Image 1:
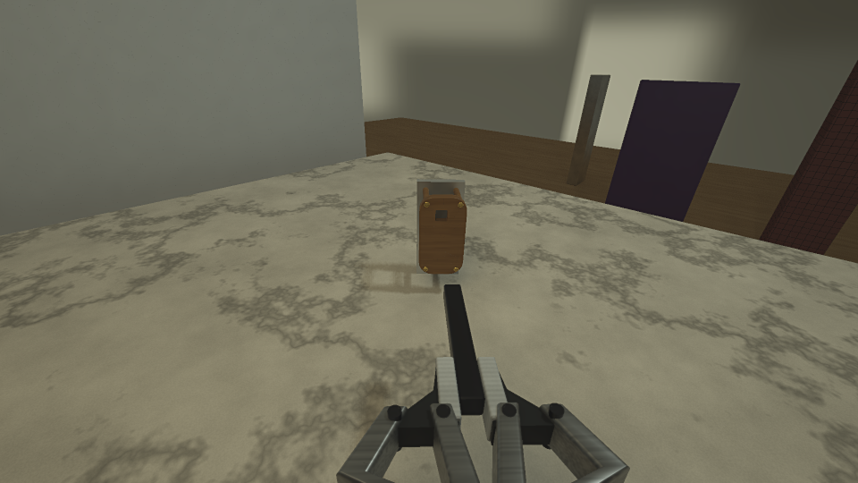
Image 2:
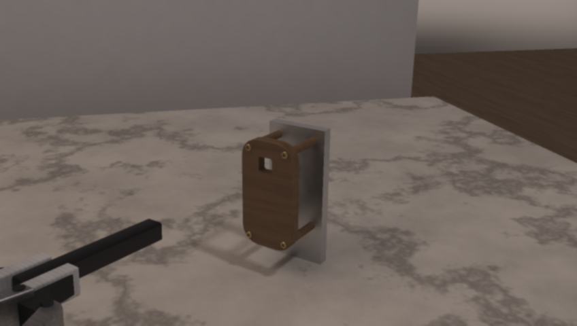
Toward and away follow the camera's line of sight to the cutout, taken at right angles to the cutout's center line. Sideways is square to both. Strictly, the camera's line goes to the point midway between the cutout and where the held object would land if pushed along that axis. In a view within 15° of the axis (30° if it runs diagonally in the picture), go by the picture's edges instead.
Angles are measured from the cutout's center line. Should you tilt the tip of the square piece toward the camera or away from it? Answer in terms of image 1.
toward

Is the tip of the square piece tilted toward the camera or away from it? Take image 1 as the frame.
away

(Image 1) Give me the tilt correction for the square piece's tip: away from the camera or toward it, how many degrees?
Toward the camera, 3°

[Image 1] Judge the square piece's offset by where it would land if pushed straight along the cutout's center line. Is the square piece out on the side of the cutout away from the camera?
Yes

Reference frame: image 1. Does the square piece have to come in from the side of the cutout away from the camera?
Yes

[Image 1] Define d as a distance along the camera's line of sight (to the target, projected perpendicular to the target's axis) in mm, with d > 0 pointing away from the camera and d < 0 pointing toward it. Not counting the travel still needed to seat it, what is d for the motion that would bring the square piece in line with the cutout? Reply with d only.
-4.8
